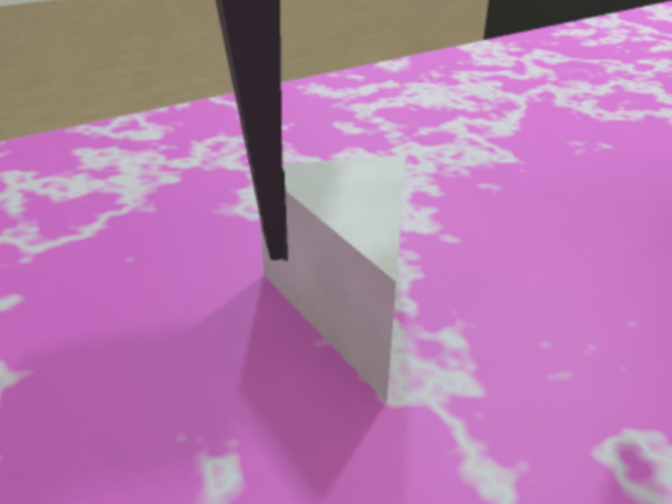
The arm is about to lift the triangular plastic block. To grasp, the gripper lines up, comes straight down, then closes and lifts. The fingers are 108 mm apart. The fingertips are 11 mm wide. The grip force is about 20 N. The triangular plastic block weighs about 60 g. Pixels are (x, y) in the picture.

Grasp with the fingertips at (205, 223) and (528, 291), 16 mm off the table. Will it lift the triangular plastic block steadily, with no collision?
Yes
